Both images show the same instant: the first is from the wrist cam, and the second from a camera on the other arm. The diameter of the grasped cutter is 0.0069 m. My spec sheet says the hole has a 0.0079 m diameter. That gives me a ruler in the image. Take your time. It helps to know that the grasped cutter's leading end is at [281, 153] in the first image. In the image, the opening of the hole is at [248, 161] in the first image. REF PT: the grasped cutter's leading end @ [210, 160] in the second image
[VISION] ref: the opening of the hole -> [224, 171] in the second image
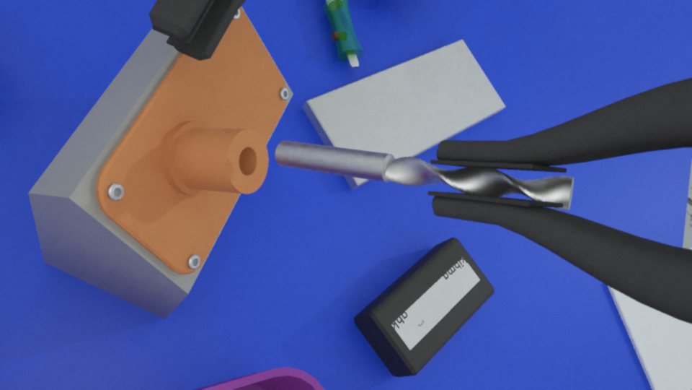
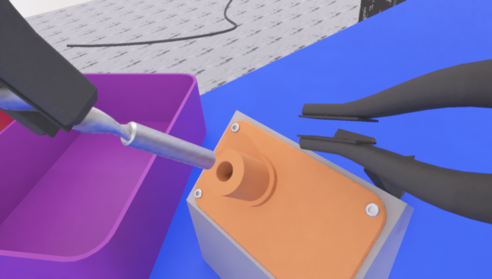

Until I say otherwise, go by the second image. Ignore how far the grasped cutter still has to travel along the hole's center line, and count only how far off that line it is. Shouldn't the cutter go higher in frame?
No
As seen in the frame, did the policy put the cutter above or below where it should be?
Above
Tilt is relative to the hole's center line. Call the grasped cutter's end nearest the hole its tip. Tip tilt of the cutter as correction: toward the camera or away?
As correction, the tip should be tilted 5° away from the camera.
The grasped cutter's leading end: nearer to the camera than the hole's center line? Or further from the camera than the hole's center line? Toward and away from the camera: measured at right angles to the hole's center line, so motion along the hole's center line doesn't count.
nearer
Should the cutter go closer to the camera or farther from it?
Farther
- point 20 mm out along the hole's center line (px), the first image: [308, 164]
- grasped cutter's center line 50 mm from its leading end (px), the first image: [460, 178]
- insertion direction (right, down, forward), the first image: [-0.87, -0.08, 0.49]
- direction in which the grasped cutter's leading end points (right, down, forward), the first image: [-0.85, -0.16, 0.51]
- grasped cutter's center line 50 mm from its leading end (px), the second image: [62, 111]
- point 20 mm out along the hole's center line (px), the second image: [187, 160]
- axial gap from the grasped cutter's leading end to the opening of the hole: 11.9 mm
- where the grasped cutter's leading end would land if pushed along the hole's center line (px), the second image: [230, 167]
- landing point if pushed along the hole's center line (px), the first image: [246, 151]
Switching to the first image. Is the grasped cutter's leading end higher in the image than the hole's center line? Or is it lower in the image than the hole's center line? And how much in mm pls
higher, 2.8 mm
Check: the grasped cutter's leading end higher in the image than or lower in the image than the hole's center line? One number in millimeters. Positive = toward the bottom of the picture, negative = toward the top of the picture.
-2.8
